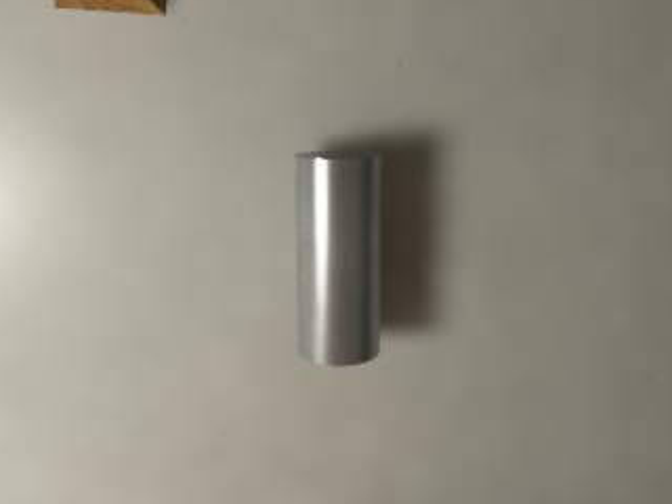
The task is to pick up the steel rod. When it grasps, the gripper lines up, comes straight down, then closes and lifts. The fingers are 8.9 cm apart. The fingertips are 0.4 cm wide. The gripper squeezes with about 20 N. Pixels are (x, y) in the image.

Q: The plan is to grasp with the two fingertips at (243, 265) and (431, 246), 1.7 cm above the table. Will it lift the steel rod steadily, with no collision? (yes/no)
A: yes
